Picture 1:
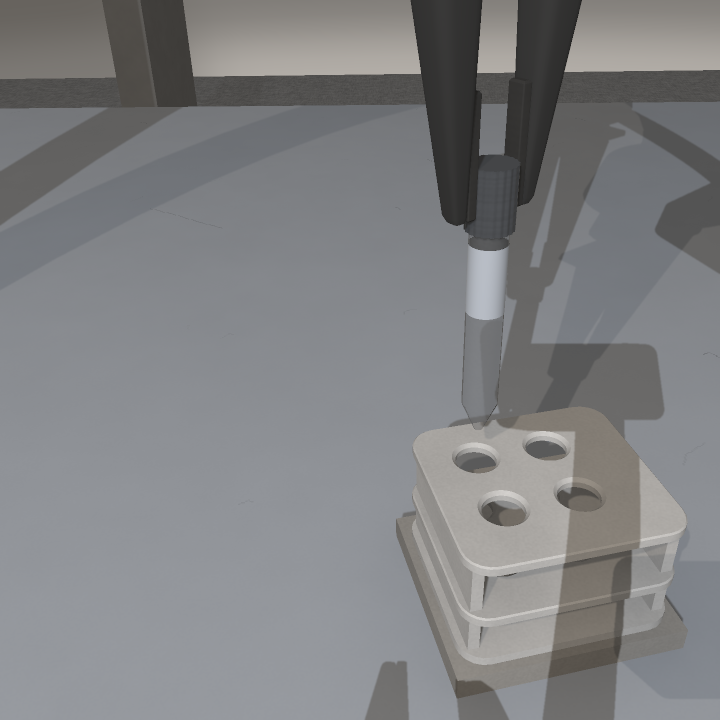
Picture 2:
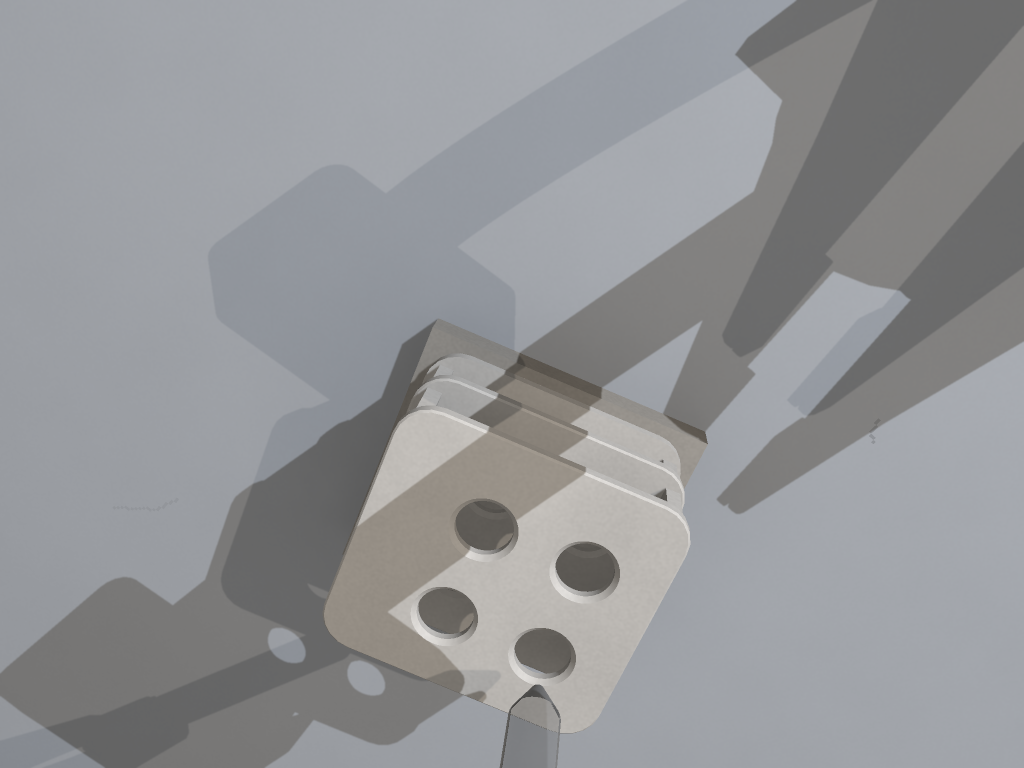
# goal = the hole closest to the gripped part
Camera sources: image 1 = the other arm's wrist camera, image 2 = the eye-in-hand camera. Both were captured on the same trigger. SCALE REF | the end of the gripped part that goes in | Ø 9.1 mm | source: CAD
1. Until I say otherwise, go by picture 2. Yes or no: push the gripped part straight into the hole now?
Yes. It's lined up and straight, so slide it straight in.
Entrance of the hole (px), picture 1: (476, 457)
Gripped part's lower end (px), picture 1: (477, 427)
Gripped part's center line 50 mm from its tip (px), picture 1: (488, 249)
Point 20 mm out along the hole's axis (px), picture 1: (480, 395)
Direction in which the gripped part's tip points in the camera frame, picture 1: [0.03, 0.85, 0.53]
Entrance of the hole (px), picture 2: (542, 657)
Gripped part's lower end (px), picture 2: (537, 689)
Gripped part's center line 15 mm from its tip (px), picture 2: (531, 745)
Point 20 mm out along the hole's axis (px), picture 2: (533, 726)
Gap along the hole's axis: 9.9 mm
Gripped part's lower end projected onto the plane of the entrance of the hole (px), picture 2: (542, 657)
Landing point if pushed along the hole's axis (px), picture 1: (476, 457)
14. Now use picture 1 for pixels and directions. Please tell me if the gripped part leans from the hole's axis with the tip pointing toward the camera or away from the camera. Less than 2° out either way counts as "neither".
neither
